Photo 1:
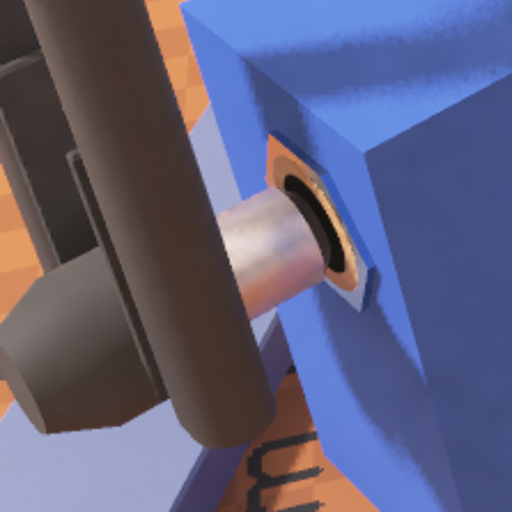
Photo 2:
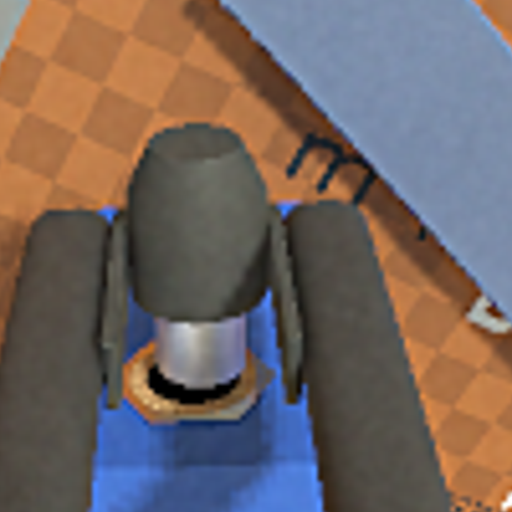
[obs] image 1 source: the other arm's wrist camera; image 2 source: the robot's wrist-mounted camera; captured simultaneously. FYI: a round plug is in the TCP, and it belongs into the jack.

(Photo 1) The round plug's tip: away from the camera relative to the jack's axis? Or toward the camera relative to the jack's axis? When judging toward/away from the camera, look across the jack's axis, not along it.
Away
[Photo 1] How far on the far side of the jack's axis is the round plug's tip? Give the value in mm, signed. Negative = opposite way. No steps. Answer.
1.6
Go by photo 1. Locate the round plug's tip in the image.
x=310, y=226
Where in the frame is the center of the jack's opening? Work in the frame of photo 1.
x=314, y=223
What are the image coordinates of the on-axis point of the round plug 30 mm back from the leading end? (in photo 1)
x=67, y=358
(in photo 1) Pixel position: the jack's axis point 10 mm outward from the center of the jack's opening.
x=237, y=266
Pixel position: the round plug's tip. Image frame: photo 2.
x=202, y=372
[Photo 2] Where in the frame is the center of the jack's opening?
x=193, y=377
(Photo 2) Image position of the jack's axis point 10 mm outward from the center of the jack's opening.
x=190, y=317
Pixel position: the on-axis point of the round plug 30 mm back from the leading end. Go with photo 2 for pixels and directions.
x=195, y=181
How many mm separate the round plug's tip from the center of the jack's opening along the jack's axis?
0.2 mm
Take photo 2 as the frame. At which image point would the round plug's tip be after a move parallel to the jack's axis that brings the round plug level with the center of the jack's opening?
x=202, y=373
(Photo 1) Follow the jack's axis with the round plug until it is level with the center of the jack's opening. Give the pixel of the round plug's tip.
x=311, y=225
